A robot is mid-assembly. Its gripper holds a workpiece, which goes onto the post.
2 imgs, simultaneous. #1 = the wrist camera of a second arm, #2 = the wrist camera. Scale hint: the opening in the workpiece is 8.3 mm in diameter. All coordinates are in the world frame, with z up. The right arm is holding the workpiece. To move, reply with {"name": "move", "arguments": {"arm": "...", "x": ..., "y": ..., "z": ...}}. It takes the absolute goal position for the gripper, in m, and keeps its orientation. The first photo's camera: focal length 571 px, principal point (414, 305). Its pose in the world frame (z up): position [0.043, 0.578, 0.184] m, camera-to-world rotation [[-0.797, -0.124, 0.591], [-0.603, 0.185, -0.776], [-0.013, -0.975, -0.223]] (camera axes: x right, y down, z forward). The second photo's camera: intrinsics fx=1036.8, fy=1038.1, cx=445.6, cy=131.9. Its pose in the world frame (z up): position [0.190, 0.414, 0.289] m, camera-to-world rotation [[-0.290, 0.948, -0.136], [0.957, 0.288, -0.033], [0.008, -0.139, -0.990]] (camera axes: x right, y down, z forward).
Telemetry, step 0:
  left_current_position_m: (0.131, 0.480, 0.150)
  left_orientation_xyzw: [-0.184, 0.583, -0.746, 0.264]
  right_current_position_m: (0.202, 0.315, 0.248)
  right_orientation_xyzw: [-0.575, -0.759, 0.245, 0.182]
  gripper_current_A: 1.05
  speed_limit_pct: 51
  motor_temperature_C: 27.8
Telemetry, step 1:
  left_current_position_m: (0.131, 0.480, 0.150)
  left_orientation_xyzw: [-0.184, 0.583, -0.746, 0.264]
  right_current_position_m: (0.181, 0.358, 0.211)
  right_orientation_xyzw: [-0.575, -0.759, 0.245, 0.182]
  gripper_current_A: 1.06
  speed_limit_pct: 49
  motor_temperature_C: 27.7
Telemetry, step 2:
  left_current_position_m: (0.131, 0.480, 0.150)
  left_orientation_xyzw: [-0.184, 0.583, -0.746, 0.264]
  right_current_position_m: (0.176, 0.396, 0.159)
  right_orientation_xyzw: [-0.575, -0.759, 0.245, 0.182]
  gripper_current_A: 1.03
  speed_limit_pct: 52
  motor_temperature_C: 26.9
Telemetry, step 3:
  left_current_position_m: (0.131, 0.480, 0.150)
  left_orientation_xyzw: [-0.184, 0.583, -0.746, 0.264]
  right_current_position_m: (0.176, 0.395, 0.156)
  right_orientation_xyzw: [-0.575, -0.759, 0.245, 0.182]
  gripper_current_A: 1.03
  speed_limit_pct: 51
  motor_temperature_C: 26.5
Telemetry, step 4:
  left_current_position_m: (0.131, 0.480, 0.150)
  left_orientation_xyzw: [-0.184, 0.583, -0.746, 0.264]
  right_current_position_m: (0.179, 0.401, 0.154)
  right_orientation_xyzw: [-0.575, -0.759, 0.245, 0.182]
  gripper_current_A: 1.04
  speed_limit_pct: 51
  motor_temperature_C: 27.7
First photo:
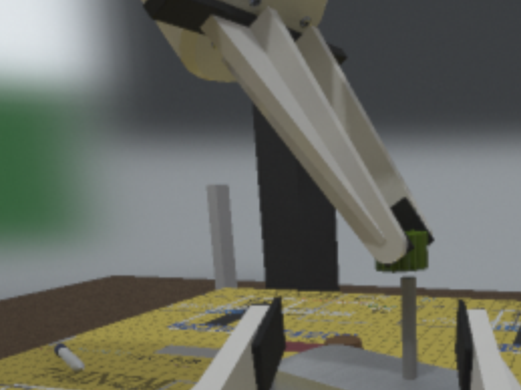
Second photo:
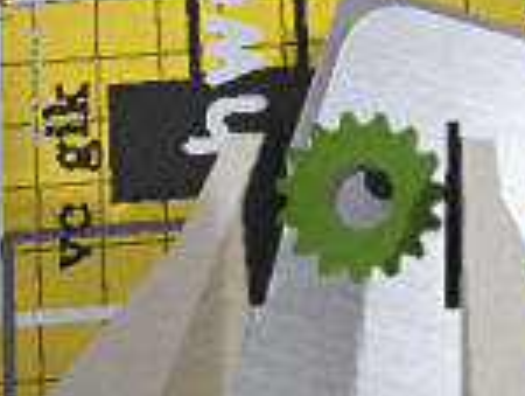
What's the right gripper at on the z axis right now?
0.154
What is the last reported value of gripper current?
1.04 A
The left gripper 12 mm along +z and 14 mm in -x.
{"name": "move", "arguments": {"arm": "left", "x": 0.117, "y": 0.480, "z": 0.162}}
